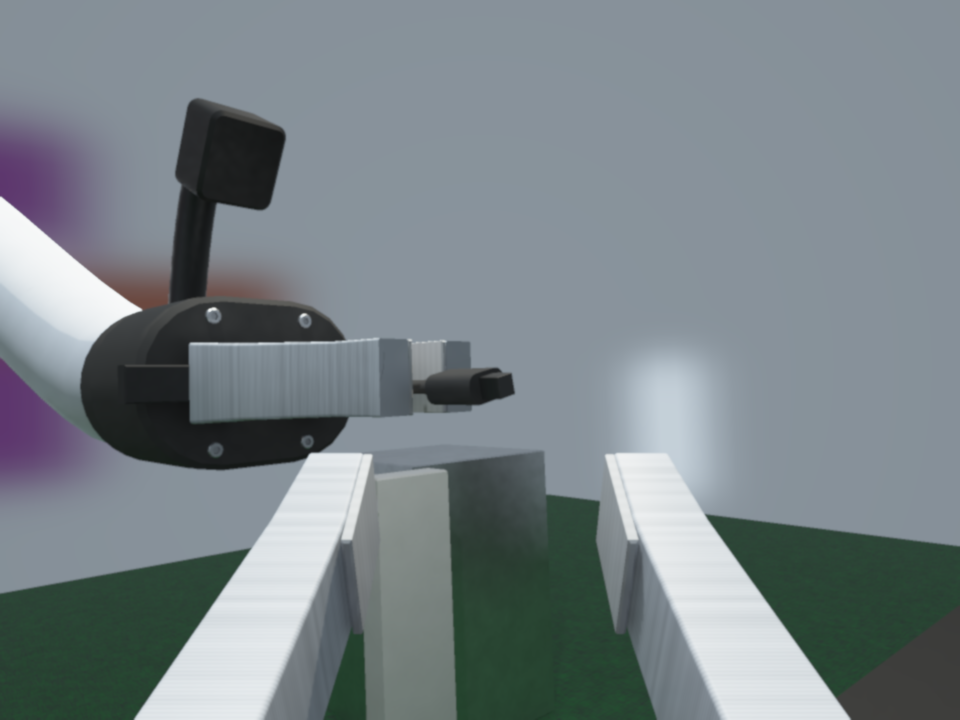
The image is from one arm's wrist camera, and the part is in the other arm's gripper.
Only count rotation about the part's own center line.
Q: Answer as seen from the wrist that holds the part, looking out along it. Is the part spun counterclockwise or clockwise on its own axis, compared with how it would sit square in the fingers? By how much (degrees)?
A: 12 deg clockwise
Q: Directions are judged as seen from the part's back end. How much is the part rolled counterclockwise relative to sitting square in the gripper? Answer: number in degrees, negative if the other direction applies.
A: -12
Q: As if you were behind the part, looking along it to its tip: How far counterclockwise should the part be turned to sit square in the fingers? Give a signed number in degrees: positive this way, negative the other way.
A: 12
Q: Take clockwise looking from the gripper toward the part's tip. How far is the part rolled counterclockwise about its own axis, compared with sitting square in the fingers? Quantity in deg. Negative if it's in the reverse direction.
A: -12
